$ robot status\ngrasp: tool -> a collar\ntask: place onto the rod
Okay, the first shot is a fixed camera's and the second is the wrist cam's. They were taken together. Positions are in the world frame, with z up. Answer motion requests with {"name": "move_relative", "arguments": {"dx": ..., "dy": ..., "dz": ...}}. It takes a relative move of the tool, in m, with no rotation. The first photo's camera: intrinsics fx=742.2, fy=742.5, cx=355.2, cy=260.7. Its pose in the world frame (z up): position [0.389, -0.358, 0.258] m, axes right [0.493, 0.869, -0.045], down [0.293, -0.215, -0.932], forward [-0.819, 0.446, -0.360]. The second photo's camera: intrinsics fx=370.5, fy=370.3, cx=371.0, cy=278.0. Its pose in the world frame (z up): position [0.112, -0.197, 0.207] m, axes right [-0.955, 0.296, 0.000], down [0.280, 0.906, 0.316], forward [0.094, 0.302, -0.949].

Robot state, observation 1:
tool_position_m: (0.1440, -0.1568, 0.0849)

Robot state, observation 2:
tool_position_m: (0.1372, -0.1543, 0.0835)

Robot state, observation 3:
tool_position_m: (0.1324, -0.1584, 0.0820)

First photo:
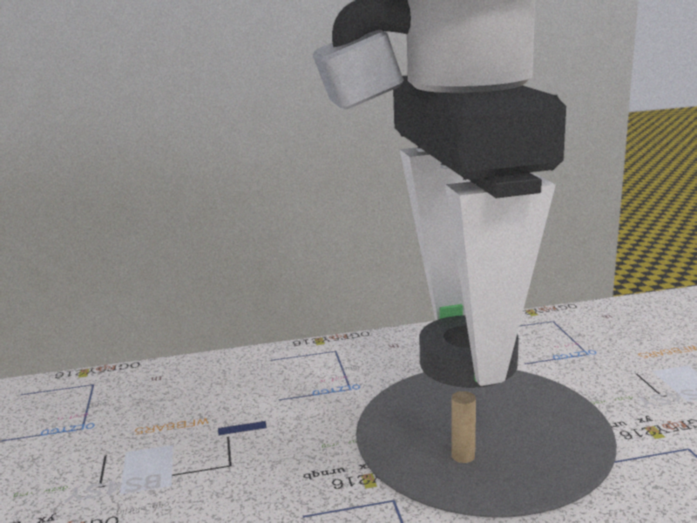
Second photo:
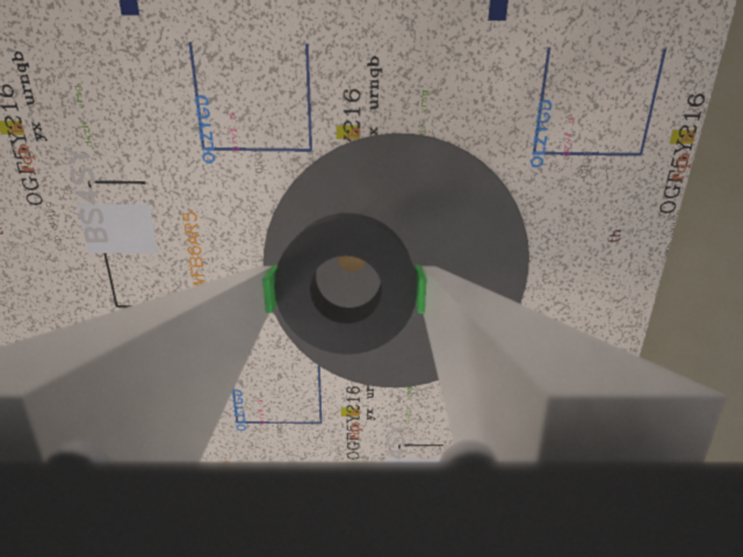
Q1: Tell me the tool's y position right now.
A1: -0.1584
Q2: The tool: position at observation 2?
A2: (0.1372, -0.1543, 0.0835)
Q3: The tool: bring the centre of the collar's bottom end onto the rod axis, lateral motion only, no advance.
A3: {"name": "move_relative", "arguments": {"dx": -0.0010, "dy": -0.0019, "dz": 0.0000}}
